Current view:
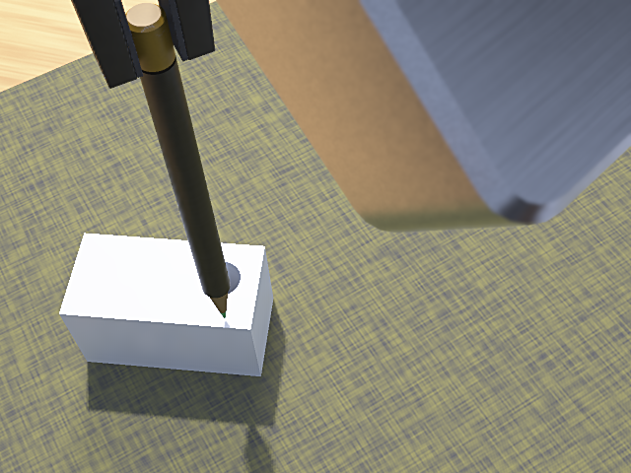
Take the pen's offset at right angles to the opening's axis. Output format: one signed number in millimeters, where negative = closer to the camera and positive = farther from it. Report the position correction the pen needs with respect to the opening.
18.1
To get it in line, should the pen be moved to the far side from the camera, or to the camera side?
To the far side from the camera, 18.1 mm.
